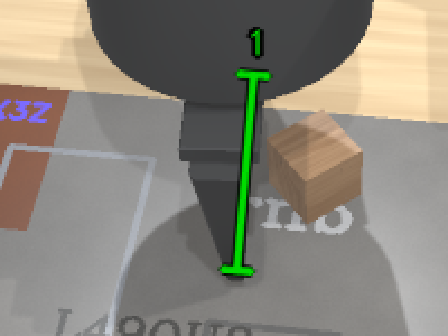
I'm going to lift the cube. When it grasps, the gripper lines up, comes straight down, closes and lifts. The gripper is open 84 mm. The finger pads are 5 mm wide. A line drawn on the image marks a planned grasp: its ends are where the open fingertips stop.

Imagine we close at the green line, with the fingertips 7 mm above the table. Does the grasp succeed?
No.
